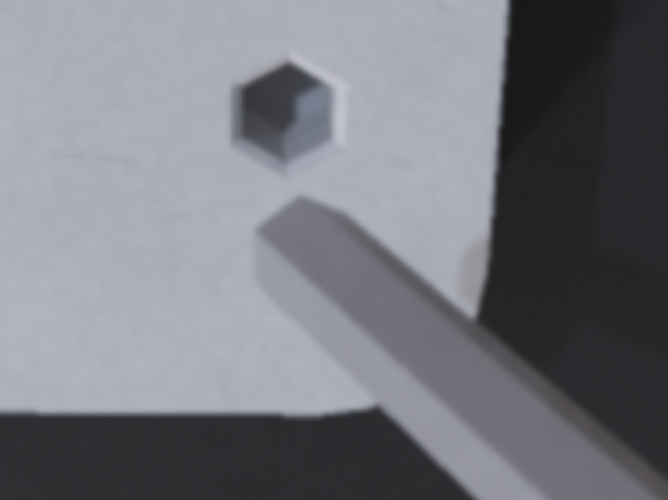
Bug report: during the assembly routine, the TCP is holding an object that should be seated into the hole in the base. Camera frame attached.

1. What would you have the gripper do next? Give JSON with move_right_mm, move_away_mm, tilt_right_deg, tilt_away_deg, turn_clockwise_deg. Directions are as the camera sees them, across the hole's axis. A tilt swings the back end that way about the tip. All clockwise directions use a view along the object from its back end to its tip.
{"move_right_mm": 0.7, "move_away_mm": 0.4, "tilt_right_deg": -20, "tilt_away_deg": -6, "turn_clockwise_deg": 4}
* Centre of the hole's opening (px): [288, 115]
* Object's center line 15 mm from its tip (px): [444, 377]
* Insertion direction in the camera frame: [-0.12, -0.43, 0.89]
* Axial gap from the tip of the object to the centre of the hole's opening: 20.4 mm
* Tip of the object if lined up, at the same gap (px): [314, 251]
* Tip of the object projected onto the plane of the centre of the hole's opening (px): [274, 110]
